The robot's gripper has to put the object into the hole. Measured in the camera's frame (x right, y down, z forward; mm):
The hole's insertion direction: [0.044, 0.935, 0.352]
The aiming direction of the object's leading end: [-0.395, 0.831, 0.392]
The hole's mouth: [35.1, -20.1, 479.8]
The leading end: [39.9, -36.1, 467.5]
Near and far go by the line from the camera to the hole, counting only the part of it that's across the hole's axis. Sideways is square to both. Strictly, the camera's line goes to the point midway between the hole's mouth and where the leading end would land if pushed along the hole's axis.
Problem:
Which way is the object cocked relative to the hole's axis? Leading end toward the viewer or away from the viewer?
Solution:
away

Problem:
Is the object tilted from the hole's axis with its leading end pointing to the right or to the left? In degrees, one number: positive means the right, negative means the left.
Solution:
-26

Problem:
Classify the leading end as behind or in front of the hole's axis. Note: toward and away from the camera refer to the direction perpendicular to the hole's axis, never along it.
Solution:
in front

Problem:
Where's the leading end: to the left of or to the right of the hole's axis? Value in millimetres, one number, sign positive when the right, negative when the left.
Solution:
6.0
